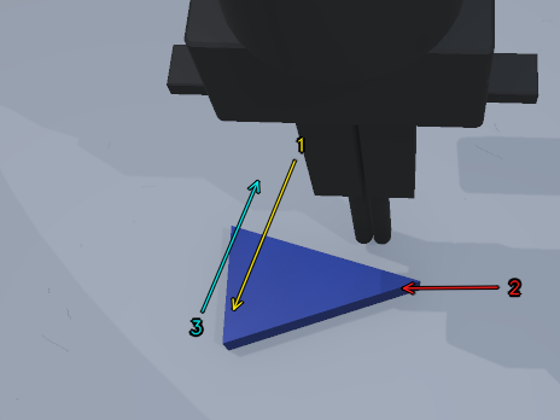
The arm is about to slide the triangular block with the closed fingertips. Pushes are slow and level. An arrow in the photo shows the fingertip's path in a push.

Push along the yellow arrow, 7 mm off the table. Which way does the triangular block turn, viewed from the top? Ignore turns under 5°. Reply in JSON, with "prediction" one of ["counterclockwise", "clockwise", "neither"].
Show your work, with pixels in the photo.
The push goes from (294, 160) to (233, 309).
In the photo, it goes mostly down.
The center of mass is at (293, 286).
The push's line passes left of the center of mass.
Pushing down, left of the center of mass, turns it counterclockwise.
Answer: {"prediction": "counterclockwise"}
